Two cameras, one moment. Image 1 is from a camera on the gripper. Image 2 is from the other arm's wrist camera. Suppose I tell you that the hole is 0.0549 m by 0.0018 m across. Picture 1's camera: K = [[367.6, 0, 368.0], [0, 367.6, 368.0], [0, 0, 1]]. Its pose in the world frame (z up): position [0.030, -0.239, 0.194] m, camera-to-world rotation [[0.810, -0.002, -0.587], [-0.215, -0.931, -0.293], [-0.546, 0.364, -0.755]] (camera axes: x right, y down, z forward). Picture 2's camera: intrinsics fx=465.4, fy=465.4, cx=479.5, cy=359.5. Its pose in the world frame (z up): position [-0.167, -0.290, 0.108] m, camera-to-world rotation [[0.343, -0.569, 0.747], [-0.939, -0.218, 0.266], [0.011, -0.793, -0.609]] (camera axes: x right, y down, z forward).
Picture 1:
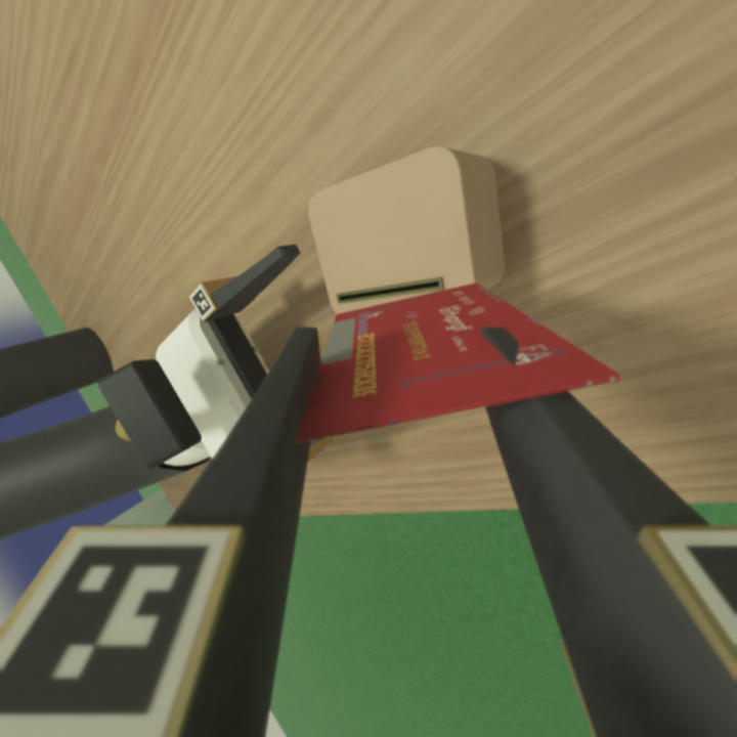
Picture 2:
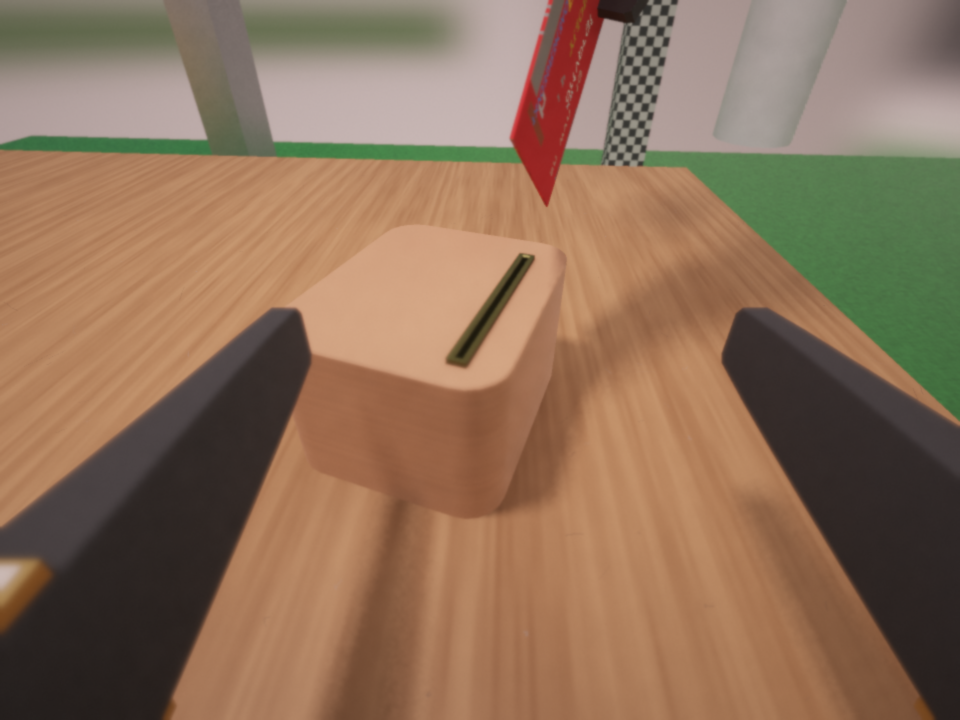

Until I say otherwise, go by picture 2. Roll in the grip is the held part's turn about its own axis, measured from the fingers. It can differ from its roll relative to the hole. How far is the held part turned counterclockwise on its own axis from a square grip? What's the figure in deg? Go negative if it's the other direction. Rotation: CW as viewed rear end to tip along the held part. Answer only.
+13
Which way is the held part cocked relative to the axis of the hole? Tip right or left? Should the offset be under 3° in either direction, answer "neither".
left
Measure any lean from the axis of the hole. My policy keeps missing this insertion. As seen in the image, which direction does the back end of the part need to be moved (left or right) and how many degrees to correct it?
Left, 13 degrees
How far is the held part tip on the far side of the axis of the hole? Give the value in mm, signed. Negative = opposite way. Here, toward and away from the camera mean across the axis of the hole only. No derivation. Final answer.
+22.7
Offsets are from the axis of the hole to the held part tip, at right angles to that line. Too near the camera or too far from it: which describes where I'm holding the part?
Too far from it.
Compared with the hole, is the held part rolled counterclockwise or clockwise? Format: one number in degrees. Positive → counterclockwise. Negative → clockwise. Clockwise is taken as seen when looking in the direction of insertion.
-1
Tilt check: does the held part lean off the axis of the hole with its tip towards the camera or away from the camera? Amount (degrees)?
31° towards
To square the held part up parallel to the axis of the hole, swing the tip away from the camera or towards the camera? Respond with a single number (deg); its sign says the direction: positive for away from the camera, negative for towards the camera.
+31
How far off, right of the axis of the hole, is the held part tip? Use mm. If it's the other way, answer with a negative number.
+7.2
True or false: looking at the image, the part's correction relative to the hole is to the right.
False
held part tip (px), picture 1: (405, 299)
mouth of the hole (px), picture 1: (384, 292)
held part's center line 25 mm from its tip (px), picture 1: (412, 316)
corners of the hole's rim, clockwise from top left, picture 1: (339, 296), (437, 282), (437, 286), (340, 300)
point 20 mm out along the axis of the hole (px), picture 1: (360, 301)
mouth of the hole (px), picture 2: (497, 298)
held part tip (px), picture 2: (532, 180)
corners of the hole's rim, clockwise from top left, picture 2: (522, 256), (528, 257), (463, 356), (455, 354)
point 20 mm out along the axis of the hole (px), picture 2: (500, 223)
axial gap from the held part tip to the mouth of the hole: 23.6 mm
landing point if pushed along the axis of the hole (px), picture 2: (526, 261)
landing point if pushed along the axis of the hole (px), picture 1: (431, 287)
